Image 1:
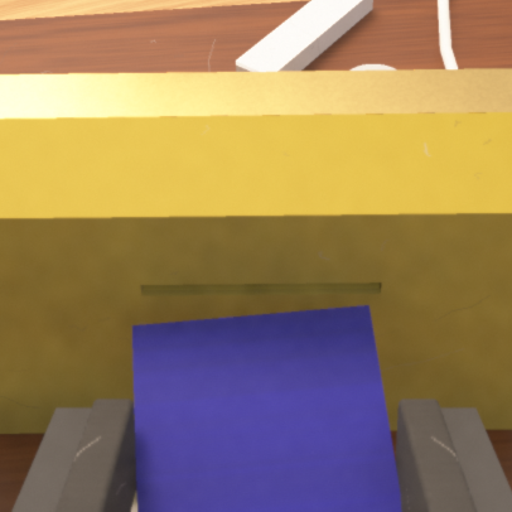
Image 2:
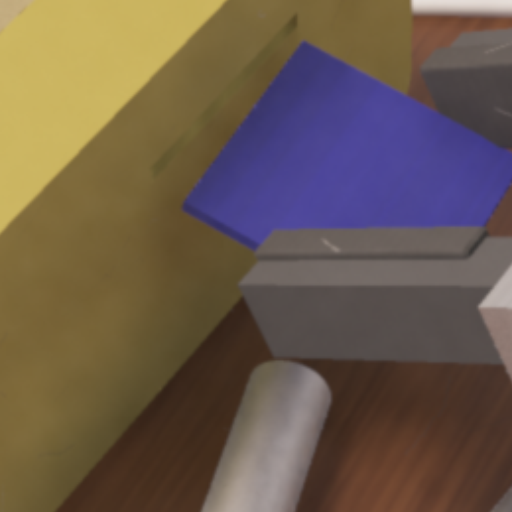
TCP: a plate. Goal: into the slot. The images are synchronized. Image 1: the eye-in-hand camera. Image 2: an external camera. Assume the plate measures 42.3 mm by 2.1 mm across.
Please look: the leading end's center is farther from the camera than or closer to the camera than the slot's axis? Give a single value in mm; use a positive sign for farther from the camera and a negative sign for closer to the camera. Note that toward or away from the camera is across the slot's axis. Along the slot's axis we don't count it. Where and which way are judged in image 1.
2.6
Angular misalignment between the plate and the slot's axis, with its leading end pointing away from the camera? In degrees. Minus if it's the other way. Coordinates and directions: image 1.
-16
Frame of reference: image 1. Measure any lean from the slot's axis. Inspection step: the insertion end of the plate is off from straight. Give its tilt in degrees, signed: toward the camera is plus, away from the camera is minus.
16°
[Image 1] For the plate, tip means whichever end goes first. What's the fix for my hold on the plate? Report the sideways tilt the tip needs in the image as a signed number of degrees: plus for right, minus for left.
6°
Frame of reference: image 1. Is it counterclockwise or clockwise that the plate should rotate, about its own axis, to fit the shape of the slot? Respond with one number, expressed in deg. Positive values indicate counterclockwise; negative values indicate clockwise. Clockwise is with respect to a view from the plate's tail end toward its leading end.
1
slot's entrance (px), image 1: (260, 289)
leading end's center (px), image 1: (251, 317)
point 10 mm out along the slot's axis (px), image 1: (260, 334)
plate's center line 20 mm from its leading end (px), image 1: (262, 427)
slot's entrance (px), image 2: (226, 95)
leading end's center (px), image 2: (243, 122)
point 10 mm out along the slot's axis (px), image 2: (279, 116)
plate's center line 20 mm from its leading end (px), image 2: (353, 182)
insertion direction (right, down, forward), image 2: [-0.82, -0.35, 0.46]
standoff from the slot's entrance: 4.3 mm
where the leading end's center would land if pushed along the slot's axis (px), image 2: (221, 113)
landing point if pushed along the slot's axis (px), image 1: (251, 298)
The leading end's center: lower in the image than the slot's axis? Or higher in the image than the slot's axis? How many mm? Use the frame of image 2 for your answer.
3.0 mm lower
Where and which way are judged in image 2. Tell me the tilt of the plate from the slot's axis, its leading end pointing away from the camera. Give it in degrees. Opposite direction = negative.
-16
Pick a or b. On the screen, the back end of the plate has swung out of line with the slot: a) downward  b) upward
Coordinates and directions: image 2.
a
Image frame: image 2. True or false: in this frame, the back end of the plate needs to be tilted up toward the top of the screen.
True
